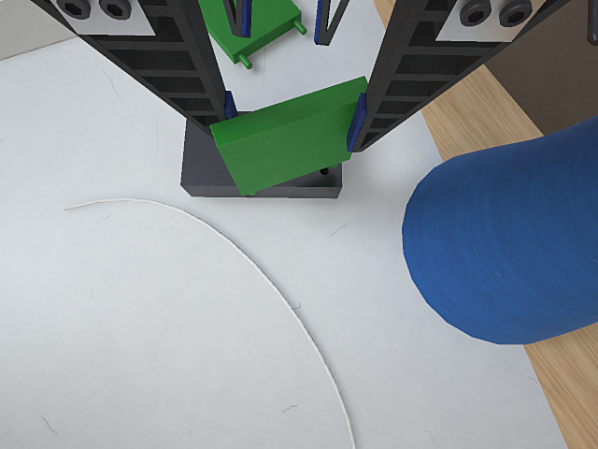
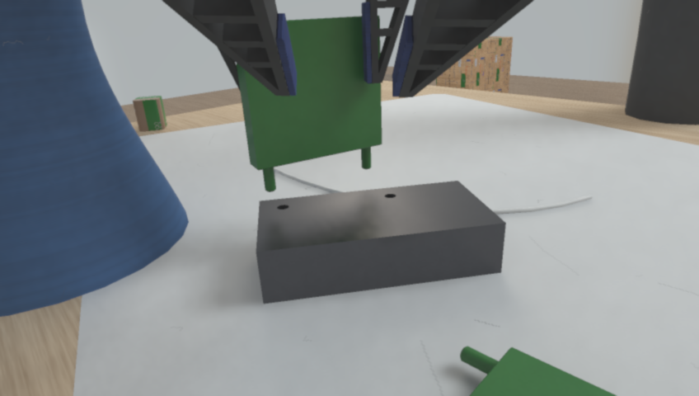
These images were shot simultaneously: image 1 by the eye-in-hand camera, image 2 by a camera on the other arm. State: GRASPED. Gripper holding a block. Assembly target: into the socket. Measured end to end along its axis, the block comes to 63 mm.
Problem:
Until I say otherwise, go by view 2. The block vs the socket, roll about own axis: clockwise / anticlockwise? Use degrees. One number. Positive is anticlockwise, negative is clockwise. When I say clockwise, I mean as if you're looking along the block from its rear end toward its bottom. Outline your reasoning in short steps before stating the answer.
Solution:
Across its bottom, its midline runs from (265, 191) to (370, 167)
Matched to the socket, that would run from (262, 184) to (378, 173)
So it's rolled about 21° anticlockwise
Final answer: 21

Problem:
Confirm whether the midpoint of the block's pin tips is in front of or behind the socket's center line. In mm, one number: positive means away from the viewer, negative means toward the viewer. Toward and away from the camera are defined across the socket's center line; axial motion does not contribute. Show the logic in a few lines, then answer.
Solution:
View 2: bottom at (321, 178), socket at (337, 201)
View 1: bottom at (293, 177), socket at (283, 170)
Let g be the gap along the axis, d the offset away from view 2's camera, and s the offset to the right in view 2
s ≈ -6.2 mm
In view 2 it looks 10.0 mm out along the axis: 0.92 g + 0.39 d + 0.01 s = 10.0
In view 1 it looks -4.3 mm out along the axis: 0.38 g - 0.91 d + 0.17 s = -4.3
Solving: g = 8.0 mm, d = 6.9 mm
Final answer: 6.9

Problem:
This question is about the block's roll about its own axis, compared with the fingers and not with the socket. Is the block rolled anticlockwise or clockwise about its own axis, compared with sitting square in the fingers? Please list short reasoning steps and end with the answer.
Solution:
Across its bottom, its midline runs from (265, 191) to (370, 167)
Square in the fingers, that would run from (262, 184) to (378, 173)
So it's rolled about 21° anticlockwise
Final answer: Anticlockwise

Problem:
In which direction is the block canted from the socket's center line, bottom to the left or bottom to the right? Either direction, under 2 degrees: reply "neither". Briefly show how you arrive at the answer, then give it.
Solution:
Bottom at (321, 178)
50 mm back along its center line: (312, 55)
If it were straight, that would be at (311, 55)
The difference has a component of 0.1 px to the right
At about 2.62 px/mm, that's 0.1 / 2.62 = 0.0 mm
Its rear end leans asin(0.0 / 50) = 0° that way
Final answer: neither

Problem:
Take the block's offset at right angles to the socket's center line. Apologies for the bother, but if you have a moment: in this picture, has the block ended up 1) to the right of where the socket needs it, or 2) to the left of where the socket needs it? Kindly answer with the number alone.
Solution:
2
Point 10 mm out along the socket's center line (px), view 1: (283, 163)
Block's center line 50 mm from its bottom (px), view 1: (293, 129)
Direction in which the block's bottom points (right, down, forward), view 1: [-0.02, 0.22, 0.97]
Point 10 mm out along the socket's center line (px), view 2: (336, 178)
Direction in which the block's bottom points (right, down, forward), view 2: [0.05, 0.92, 0.38]
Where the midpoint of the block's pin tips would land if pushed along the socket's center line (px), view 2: (322, 196)
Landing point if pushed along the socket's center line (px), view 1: (293, 183)

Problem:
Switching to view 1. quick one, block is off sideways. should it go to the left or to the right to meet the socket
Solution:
to the left

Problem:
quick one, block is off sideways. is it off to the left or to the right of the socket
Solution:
to the right
